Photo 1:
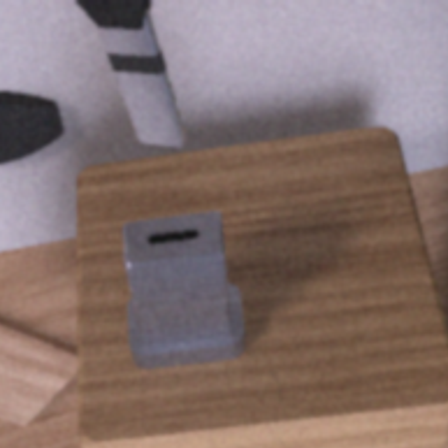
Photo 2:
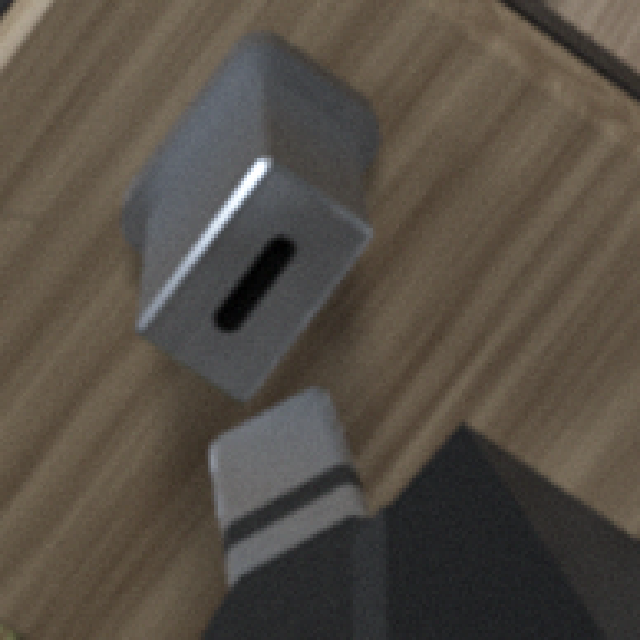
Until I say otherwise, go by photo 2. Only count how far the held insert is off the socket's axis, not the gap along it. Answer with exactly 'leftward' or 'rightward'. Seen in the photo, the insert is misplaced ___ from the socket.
rightward
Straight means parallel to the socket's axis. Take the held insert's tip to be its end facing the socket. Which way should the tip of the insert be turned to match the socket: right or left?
Right
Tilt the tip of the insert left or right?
Right
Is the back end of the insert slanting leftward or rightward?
It slants rightward.
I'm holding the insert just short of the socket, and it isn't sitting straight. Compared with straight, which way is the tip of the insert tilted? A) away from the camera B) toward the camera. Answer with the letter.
A
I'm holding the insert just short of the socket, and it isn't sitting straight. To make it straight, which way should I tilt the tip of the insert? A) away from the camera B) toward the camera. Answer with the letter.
B
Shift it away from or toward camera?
Toward
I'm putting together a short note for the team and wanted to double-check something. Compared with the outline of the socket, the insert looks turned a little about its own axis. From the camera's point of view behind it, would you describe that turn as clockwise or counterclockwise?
Clockwise
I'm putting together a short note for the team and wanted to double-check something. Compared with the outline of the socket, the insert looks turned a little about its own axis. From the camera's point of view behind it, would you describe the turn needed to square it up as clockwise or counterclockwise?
Counterclockwise
